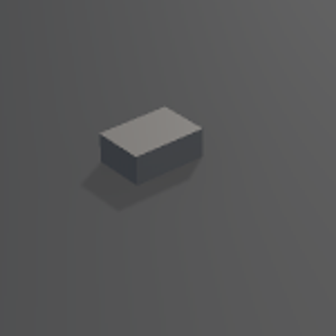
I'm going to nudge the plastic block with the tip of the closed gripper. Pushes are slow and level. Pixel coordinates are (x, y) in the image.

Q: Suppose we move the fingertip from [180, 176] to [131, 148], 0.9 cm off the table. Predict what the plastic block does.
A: It slides, and turns clockwise by about 30° (seen from above).
